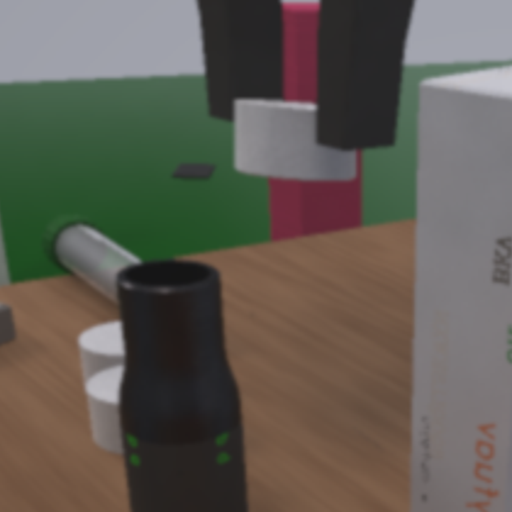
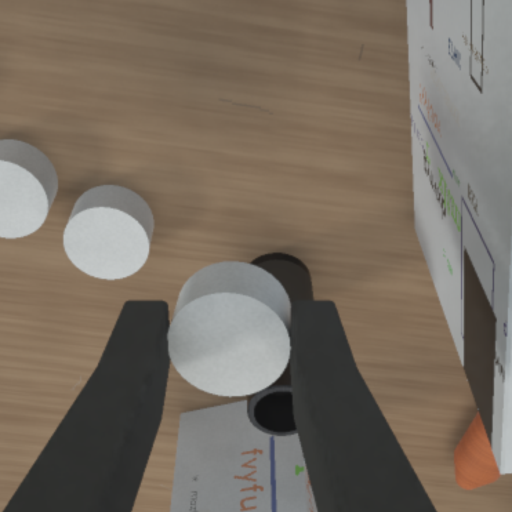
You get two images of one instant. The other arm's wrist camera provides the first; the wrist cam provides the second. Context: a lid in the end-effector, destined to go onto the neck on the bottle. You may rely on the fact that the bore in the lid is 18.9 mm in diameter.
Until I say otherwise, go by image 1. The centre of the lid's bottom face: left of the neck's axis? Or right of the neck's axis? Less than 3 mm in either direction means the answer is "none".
right

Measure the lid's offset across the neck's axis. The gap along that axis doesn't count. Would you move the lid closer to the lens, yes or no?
Yes

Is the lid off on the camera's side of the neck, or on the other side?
the other side

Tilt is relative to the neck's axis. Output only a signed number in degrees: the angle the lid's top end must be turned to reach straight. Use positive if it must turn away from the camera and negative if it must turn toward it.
-7

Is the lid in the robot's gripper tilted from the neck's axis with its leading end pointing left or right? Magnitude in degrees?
3° left

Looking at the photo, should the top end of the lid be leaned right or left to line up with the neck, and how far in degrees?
Left, 3°

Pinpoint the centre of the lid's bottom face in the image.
(296, 173)

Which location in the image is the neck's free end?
(168, 273)

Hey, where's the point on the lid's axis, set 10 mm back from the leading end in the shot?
(296, 120)

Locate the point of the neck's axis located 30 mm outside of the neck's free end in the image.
(151, 89)

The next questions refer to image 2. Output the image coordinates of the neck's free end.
(282, 412)

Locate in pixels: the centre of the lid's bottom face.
(234, 311)

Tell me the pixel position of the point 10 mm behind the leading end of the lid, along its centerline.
(229, 338)

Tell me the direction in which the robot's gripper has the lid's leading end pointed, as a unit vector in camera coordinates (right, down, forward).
[0.06, -0.47, 0.88]

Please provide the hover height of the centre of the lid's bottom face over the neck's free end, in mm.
9.8

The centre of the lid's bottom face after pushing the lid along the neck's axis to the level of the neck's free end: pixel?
(234, 283)

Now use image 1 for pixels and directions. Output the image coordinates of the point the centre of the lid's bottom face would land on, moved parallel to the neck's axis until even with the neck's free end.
(297, 222)

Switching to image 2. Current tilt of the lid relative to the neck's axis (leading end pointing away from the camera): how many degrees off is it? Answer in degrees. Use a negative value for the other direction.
7

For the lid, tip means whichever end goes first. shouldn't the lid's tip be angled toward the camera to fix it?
yes
